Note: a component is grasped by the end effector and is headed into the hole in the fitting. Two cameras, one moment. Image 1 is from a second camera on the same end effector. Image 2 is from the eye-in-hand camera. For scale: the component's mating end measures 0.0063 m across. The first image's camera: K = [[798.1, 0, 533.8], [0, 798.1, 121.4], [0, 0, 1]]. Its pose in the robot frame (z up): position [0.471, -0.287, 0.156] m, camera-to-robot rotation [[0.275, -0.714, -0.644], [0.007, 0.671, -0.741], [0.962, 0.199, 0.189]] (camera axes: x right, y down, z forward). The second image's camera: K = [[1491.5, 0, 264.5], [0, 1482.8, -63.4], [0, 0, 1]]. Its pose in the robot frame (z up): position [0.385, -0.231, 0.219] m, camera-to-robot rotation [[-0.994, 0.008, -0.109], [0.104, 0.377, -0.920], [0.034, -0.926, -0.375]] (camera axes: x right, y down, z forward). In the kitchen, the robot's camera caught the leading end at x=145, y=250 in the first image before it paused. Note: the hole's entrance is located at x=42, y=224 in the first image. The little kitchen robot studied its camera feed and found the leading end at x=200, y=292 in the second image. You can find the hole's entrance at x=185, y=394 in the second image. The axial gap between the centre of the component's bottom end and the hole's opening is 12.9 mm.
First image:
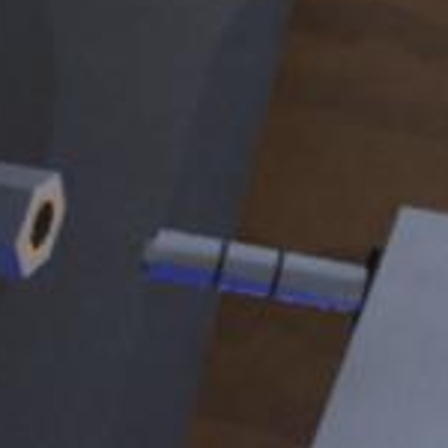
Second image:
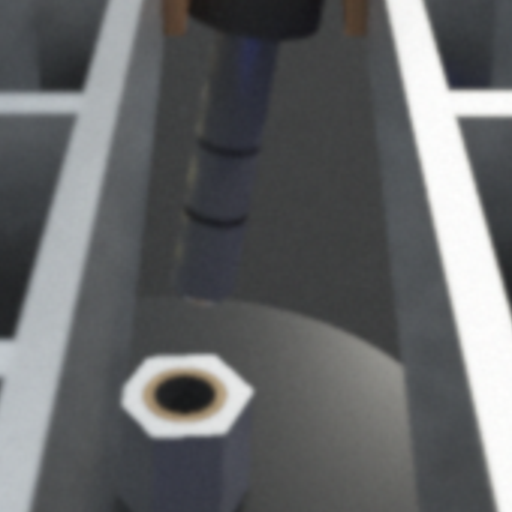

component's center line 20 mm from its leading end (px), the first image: x=296, y=278
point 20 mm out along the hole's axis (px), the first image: x=202, y=250
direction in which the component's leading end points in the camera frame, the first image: [-0.91, -0.25, -0.34]
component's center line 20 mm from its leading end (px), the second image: x=233, y=110
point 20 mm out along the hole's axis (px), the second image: x=187, y=230
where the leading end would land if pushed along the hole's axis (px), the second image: x=198, y=397
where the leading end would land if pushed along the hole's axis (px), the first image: x=41, y=234
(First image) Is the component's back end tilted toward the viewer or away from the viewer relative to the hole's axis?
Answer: away
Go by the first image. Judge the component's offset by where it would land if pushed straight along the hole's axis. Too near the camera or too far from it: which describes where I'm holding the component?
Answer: Too far from it.
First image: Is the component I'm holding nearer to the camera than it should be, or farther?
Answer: It's farther than it should be.
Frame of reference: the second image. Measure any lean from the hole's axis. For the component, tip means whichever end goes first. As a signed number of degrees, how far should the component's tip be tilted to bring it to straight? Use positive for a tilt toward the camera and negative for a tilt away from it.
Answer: -5°
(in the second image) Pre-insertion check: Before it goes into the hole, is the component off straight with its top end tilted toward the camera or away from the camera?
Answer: Its top end is tilted 5° away from the camera.
